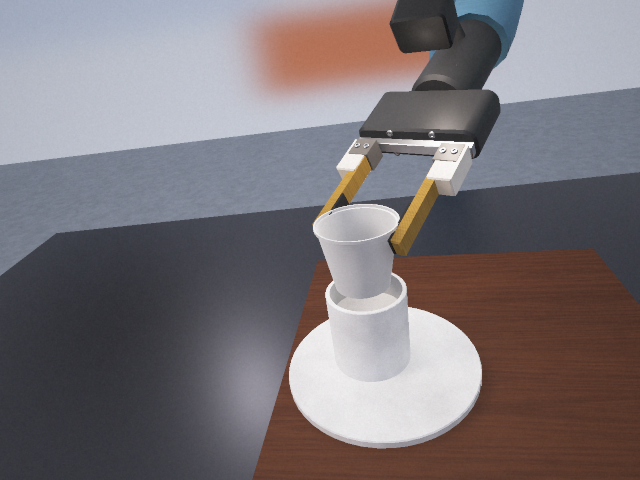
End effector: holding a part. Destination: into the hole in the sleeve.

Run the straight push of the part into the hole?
Yes. It's lined up and straight, so push it straight in.

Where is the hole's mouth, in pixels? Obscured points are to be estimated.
(365, 289)

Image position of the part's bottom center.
(362, 282)

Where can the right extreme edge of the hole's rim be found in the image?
(402, 285)

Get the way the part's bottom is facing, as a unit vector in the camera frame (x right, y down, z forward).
[0.14, 0.89, 0.44]

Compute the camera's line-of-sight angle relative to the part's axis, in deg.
57

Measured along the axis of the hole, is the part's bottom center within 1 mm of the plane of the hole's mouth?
No

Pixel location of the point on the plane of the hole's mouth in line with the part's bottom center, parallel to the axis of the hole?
(363, 289)
